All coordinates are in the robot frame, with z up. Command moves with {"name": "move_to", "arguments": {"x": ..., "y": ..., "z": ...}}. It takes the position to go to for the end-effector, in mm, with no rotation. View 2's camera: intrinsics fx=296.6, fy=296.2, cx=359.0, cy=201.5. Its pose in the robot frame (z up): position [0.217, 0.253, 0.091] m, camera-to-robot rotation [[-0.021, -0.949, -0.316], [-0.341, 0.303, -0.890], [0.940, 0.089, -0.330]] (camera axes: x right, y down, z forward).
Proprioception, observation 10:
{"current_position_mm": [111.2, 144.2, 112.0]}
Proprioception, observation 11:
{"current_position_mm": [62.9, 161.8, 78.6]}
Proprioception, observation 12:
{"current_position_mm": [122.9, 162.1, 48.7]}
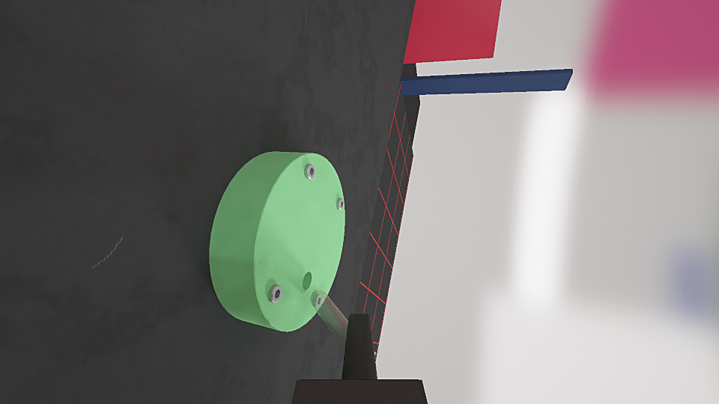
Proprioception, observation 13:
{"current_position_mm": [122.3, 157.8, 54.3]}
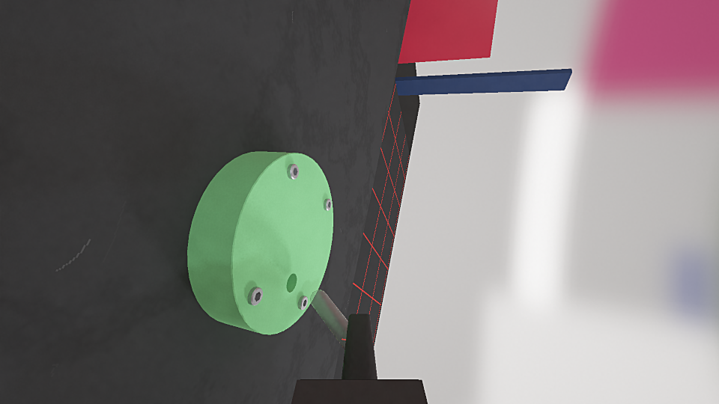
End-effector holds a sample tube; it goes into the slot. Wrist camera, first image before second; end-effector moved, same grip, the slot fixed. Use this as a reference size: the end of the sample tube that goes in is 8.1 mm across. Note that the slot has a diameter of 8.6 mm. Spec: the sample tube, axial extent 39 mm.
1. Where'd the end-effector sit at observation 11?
[62.9, 161.8, 78.6]

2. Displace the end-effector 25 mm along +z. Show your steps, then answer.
Now at [122.3, 157.8, 54.3]
Move by [0.0, 0.0, 25.0]
x: 122.3 + 0.0 = 122.3
y: 157.8 + 0.0 = 157.8
z: 54.3 + 25.0 = 79.3
Answer: {"name": "move_to", "arguments": {"x": 122.3, "y": 157.8, "z": 79.3}}
